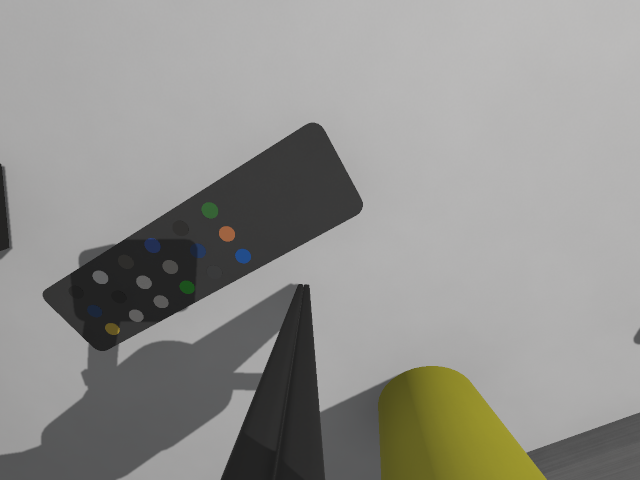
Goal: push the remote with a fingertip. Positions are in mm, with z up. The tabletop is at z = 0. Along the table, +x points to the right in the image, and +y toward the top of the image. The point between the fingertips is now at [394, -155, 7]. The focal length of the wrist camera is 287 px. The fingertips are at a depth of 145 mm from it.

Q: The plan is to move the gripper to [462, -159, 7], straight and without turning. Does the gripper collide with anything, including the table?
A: No.
